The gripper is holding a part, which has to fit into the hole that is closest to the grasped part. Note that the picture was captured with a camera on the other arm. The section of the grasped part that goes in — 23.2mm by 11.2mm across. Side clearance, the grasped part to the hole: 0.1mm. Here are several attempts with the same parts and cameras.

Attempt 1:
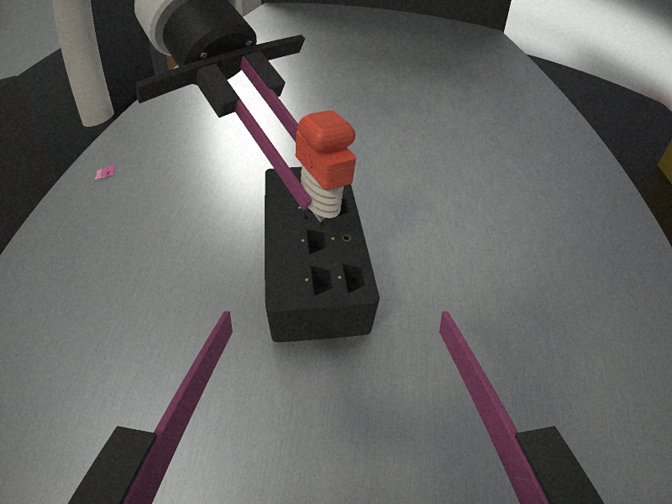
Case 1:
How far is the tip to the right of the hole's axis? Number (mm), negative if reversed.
0.7
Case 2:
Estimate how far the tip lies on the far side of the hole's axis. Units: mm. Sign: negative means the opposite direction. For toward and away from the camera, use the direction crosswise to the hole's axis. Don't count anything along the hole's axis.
-4.6
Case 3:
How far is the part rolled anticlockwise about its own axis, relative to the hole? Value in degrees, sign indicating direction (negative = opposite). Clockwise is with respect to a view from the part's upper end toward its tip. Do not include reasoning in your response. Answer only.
22
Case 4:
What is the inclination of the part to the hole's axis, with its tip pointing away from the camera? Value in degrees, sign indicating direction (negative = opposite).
-1
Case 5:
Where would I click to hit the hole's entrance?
[316, 239]

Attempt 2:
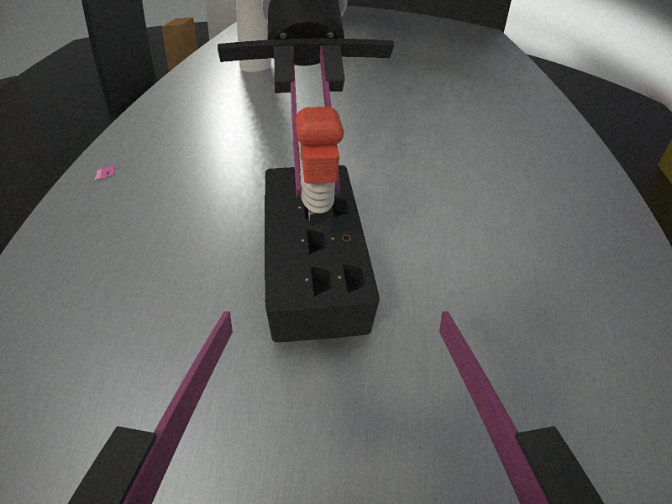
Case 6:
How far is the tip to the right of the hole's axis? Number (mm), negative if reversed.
0.0
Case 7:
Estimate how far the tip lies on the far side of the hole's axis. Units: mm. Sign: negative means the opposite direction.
0.0
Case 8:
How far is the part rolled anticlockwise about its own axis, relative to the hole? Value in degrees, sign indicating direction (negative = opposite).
0
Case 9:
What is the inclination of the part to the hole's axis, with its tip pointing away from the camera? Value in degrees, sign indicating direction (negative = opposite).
0
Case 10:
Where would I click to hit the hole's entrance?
[316, 239]

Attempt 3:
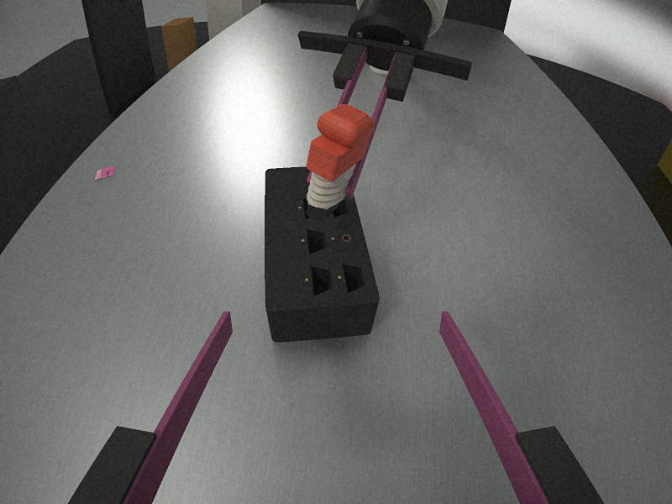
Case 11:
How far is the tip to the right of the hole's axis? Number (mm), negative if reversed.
3.3
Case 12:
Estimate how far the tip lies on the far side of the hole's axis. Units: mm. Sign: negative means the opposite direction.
-0.1
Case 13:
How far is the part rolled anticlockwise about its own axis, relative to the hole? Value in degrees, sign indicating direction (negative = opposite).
-40
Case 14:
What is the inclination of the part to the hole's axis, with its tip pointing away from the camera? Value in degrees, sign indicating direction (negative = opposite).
0
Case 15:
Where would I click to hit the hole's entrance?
[316, 239]

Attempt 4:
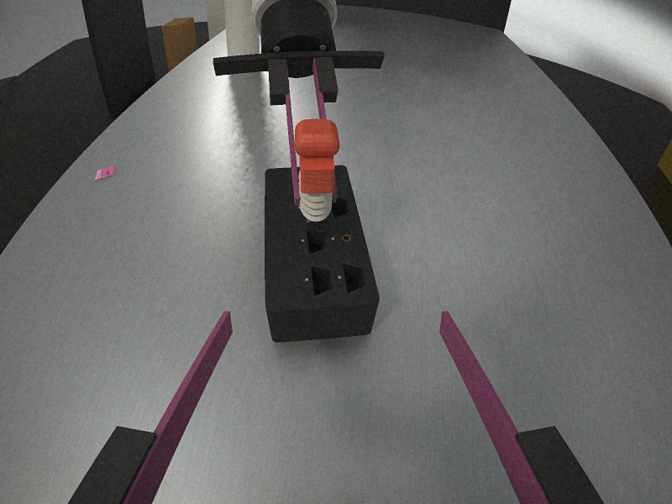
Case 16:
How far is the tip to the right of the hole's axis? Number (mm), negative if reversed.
-1.1
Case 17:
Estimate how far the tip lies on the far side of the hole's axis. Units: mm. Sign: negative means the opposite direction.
2.1
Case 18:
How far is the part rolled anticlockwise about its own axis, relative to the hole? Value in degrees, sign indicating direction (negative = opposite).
-3
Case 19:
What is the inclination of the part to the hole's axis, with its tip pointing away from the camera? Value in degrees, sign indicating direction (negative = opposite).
0
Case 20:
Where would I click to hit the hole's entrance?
[316, 239]

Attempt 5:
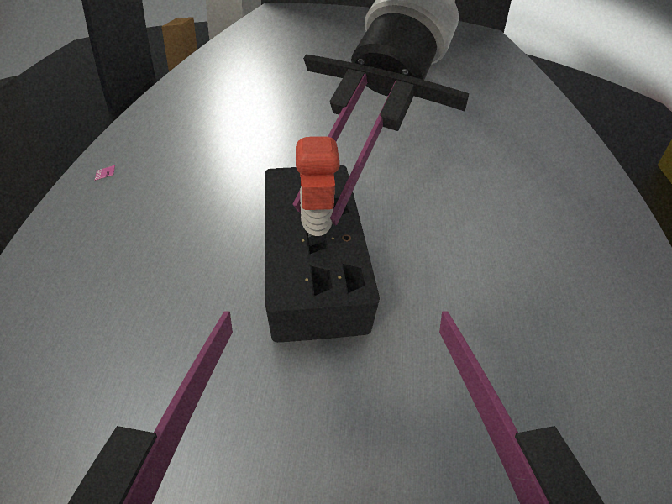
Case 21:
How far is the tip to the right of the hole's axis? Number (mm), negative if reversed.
0.0
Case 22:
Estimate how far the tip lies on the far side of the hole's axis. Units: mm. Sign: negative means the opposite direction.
0.0
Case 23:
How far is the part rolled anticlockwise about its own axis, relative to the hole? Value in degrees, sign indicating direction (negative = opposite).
-3
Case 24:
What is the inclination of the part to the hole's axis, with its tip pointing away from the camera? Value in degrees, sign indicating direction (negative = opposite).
0
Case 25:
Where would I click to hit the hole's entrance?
[316, 239]
